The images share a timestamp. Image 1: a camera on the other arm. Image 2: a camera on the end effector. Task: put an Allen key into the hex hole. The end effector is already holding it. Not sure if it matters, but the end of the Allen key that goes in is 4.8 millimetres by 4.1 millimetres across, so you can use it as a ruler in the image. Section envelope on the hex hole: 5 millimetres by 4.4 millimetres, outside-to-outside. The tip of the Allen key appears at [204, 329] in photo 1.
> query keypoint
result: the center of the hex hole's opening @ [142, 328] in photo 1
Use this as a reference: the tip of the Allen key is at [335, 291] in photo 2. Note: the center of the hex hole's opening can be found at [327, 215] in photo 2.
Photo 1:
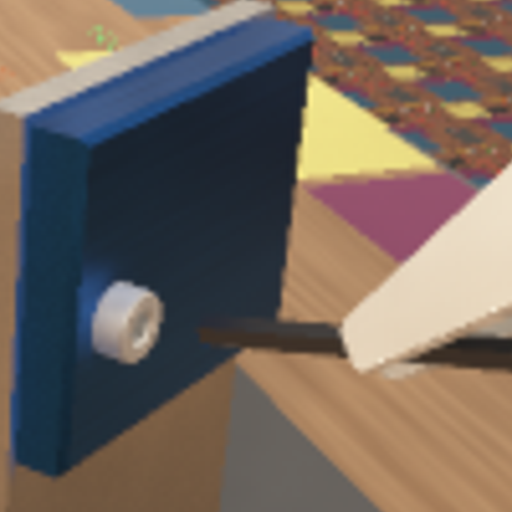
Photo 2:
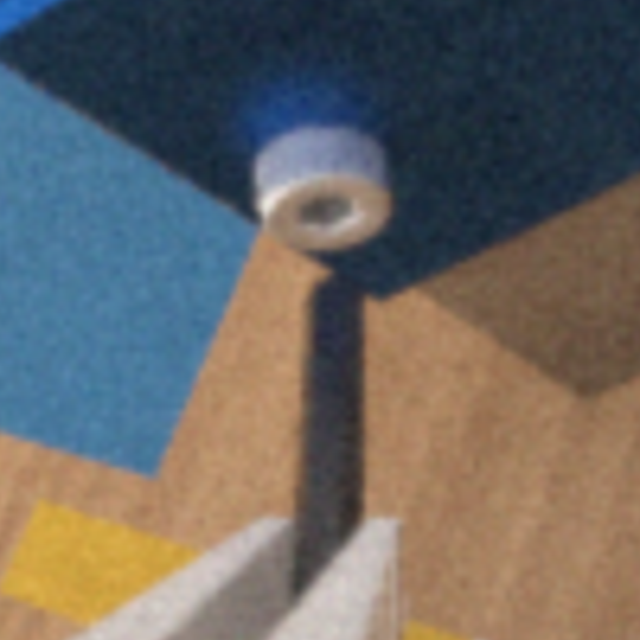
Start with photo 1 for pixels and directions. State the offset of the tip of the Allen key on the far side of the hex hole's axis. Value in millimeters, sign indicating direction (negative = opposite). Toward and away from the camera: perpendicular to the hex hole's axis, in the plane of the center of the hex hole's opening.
0.0
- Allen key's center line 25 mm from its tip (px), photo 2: [327, 555]
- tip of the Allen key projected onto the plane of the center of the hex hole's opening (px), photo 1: [148, 311]
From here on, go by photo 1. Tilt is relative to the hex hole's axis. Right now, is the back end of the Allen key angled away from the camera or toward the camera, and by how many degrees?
Toward the camera, 6 degrees
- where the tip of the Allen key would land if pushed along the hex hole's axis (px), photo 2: [323, 198]
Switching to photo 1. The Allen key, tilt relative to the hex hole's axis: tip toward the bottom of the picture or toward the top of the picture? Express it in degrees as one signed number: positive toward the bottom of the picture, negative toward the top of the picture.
12
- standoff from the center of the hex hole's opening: 9.2 mm
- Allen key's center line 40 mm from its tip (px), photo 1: [477, 352]
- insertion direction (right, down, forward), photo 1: [-0.80, -0.33, 0.51]
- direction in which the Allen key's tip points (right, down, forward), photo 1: [-0.79, -0.12, 0.60]
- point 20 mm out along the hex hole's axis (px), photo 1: [266, 369]
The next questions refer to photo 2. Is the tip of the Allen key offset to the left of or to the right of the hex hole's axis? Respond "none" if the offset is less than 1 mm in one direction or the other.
none
